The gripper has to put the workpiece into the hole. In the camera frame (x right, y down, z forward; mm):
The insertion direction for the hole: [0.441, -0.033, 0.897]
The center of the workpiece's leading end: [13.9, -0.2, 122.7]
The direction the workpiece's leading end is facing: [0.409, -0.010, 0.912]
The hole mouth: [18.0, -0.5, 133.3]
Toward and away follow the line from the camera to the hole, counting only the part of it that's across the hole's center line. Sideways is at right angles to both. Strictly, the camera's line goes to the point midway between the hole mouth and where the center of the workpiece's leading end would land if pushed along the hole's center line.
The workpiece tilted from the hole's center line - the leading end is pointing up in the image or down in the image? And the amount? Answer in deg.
down, 1°
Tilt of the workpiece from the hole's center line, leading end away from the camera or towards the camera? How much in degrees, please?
away, 2°
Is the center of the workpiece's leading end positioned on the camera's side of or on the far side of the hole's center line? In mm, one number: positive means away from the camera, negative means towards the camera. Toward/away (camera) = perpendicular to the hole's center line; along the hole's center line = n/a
-1.0
